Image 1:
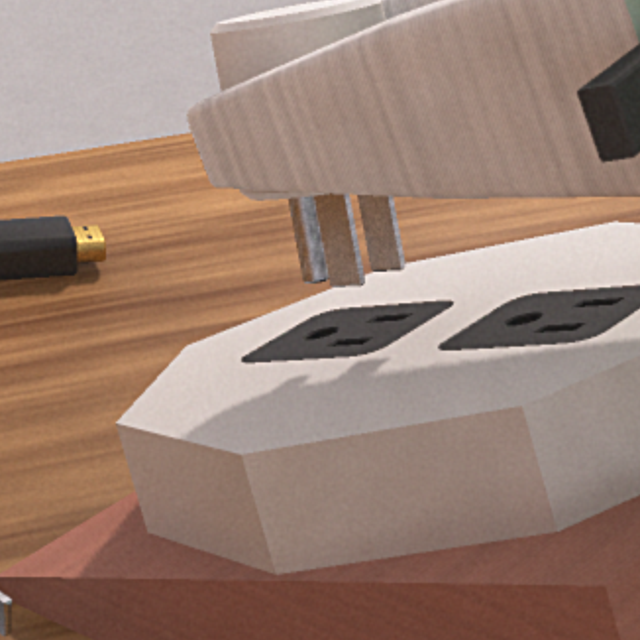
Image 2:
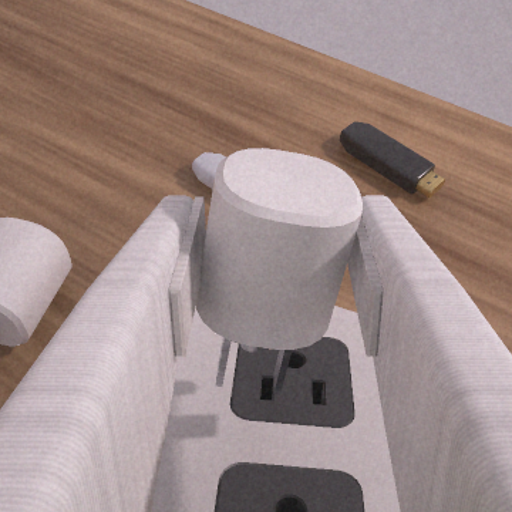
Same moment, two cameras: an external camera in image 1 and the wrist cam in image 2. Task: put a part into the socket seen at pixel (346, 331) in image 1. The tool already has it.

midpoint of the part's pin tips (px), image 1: (344, 279)
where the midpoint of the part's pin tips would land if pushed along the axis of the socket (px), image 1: (364, 348)
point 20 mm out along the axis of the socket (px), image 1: (316, 226)
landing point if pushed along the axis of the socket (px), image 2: (246, 405)
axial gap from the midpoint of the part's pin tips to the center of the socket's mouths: 1.27 cm
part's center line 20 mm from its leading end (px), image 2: (264, 295)

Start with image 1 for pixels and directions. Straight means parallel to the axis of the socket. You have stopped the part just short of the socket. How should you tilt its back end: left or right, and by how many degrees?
Left, 6°

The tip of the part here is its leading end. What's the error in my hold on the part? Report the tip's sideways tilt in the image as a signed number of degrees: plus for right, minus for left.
-6°
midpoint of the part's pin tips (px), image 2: (249, 364)
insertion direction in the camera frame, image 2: [-0.07, 0.89, 0.45]

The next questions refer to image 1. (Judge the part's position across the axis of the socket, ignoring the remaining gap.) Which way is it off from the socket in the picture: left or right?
Right

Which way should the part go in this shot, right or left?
It should go left.
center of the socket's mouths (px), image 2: (293, 375)
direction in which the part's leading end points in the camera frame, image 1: [0.19, 0.98, 0.02]

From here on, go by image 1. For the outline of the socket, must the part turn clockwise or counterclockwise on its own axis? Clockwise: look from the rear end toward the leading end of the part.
clockwise
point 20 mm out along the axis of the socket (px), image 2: (300, 311)

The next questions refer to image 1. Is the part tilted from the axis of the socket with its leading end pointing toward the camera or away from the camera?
toward
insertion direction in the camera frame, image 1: [0.29, 0.96, 0.07]
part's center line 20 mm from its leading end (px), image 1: (323, 167)

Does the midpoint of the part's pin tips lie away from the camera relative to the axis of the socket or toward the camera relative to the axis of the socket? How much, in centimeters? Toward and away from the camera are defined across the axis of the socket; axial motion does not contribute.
toward, 1.58 cm

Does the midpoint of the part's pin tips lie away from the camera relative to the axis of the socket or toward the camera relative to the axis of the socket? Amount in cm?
toward, 1.58 cm
